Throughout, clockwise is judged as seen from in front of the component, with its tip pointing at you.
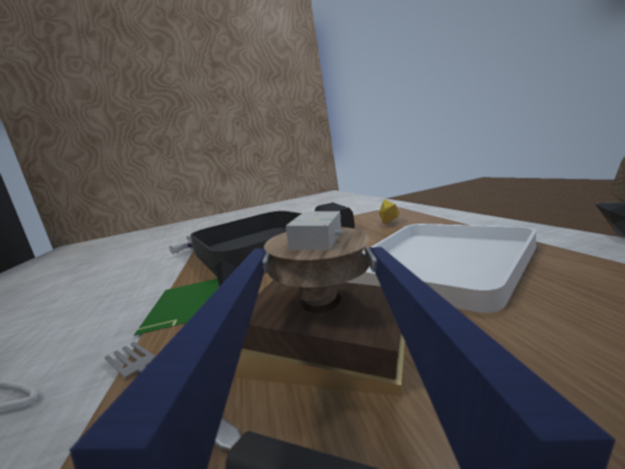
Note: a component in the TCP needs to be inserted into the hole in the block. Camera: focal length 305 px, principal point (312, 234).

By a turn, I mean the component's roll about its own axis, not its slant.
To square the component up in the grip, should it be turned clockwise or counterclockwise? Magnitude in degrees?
clockwise, 16.1°
